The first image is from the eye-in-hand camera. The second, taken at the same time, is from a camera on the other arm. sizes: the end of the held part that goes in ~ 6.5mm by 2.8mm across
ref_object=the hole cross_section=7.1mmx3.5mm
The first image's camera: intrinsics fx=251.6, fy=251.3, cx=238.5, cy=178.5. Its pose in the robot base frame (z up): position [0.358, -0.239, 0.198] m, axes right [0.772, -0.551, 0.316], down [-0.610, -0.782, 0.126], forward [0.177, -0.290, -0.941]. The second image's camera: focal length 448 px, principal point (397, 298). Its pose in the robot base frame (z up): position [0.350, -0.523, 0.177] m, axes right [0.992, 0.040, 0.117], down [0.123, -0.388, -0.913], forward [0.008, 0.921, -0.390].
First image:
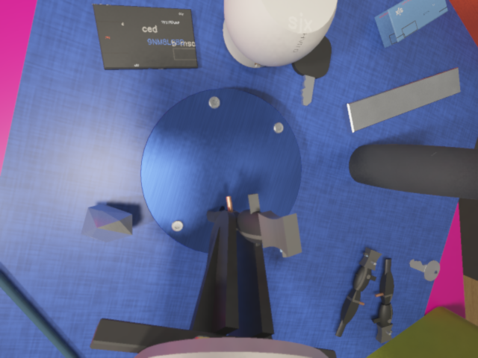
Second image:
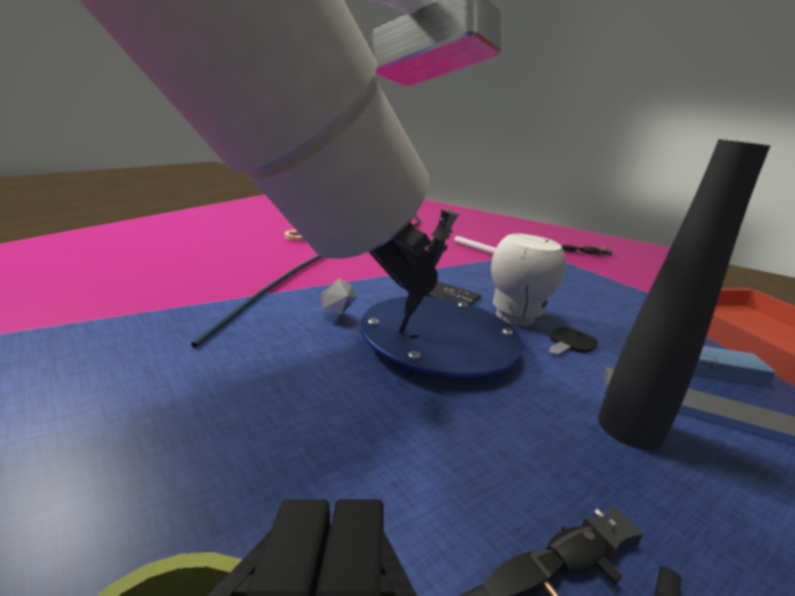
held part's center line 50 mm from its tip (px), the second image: (433, 253)
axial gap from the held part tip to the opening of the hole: 0.7 mm
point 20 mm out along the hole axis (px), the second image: (418, 305)
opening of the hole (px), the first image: (221, 211)
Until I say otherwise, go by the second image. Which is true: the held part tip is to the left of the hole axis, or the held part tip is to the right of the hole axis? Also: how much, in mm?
left, 7.6 mm
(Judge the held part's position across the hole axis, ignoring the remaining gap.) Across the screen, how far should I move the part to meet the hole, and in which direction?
7.6 mm to the right
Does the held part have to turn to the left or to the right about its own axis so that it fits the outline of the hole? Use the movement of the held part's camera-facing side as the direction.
left
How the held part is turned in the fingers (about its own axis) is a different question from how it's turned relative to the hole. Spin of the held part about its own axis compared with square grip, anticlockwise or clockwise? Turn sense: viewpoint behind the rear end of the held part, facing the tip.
anticlockwise
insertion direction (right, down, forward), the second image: [-0.12, 0.91, 0.39]
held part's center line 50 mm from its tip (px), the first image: (253, 225)
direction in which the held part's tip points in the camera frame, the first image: [-0.47, 0.05, 0.88]
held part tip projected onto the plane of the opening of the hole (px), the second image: (401, 332)
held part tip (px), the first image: (208, 215)
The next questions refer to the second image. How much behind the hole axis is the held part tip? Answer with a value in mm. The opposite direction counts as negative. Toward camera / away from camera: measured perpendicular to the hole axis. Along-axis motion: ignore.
2.9
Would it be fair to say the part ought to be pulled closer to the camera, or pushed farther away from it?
pulled
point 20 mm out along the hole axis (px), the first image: (231, 221)
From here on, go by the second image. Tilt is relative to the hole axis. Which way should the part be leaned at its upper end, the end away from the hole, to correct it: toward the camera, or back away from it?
Toward the camera
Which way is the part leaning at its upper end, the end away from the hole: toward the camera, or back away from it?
Back away from it
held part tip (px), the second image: (401, 331)
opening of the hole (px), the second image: (413, 336)
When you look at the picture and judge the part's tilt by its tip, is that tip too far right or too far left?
The tip is too far left.
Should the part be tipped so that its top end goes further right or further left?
left
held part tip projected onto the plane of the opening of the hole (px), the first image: (208, 215)
